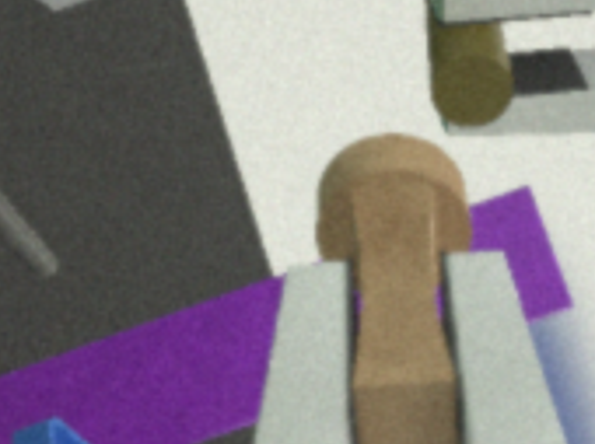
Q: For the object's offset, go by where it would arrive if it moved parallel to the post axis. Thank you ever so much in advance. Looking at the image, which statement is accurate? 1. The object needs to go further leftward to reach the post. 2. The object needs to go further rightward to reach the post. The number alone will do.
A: 2
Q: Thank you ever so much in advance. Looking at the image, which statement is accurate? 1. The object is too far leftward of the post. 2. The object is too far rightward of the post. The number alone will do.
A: 1
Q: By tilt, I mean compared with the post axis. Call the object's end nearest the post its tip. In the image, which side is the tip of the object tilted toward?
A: Left
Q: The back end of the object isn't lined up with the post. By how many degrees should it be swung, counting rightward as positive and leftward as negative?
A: -2.0°
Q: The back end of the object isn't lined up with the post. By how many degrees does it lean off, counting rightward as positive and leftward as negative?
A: +2.0°
